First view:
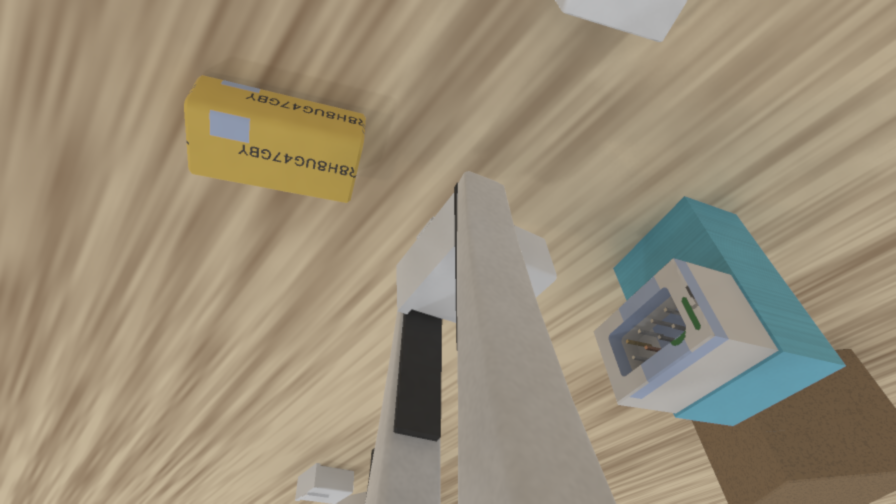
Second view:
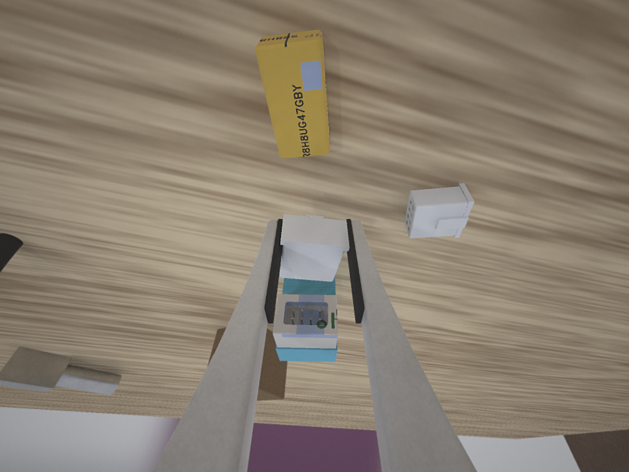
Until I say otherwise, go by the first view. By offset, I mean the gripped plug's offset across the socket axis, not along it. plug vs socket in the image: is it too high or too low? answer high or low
high
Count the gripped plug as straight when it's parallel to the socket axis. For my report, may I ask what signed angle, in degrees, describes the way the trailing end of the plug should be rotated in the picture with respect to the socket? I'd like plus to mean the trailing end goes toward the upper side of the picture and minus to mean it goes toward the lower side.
-6°
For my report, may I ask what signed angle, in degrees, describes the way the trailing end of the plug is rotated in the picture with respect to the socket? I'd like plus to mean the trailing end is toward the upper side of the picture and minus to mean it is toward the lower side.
+6°
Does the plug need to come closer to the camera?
Yes.
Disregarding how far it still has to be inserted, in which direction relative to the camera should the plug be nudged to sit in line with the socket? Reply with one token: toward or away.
toward
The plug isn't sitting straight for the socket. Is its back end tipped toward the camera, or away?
Toward
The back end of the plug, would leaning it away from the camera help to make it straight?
Yes
